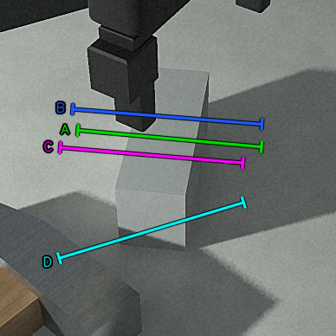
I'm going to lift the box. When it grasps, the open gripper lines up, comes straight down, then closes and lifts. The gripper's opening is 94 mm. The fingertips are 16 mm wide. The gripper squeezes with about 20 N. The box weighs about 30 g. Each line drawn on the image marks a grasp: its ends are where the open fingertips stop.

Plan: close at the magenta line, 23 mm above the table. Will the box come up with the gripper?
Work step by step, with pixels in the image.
Open fingertips: [60, 147] and [242, 162]
Way in: clear.
The fingers overlap it by 17 mm from their tips.
Width at the pads: 32 mm
Once gripped, the pads press on it head-on.
Weight: about 30 g
Center of mass: [165, 155], 4 mm horizontally from the middle of where it's gripped
The pads can hold that.
Answer: Yes.
